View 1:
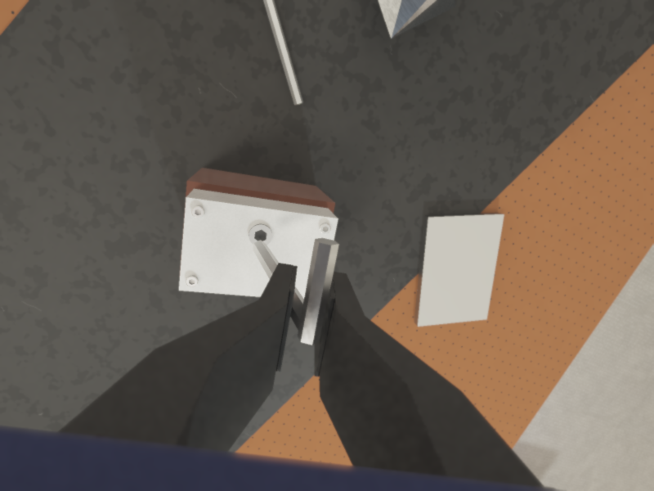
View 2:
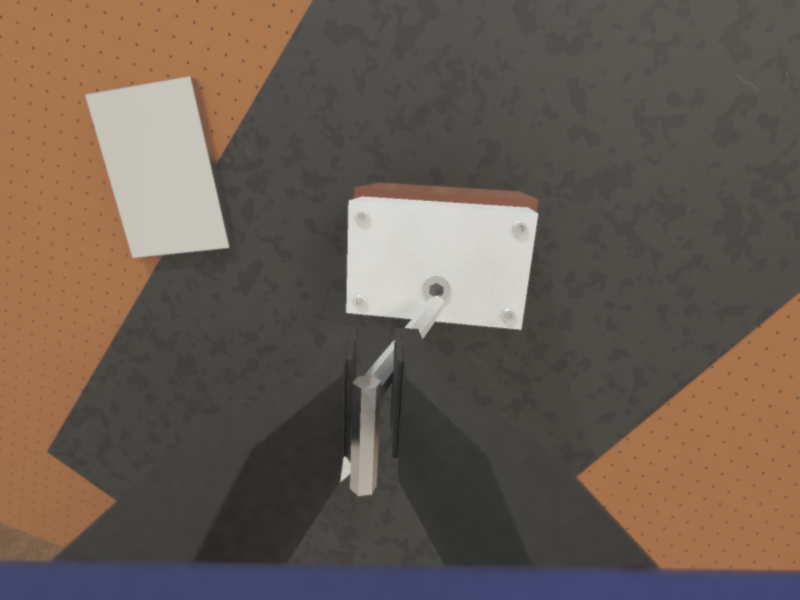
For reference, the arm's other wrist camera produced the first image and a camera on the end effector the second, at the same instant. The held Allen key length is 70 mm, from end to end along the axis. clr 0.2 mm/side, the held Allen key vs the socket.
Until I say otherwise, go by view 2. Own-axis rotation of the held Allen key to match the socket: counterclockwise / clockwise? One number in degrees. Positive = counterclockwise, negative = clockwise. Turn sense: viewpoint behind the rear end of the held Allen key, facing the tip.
0

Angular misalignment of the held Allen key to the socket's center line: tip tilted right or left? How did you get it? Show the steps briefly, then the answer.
Tip at (436, 303)
50 mm back along its center line: (391, 362)
If it were straight, that would be at (426, 365)
The difference has a component of 34.6 px left
At about 4.16 px/mm, that's 34.6 / 4.16 = 8.3 mm
Its rear end leans asin(8.3 / 50) = 10° that way, so its tip points right
Answer: Right
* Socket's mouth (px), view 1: (260, 235)
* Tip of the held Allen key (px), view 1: (259, 246)
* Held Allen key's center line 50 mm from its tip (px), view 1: (292, 299)
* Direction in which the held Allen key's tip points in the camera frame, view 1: [-0.36, -0.31, 0.88]
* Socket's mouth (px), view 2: (436, 290)
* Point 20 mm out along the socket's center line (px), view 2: (433, 306)
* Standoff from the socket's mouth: 16.2 mm
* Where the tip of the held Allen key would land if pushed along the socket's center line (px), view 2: (439, 290)
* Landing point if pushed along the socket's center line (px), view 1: (258, 235)

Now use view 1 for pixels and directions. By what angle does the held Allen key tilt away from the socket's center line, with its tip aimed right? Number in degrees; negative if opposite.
-10

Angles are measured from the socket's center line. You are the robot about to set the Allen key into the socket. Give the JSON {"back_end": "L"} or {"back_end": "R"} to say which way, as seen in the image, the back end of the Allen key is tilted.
{"back_end": "R"}

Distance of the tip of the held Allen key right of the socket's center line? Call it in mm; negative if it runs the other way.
-1.0

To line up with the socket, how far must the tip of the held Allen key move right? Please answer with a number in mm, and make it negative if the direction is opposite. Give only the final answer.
1.0
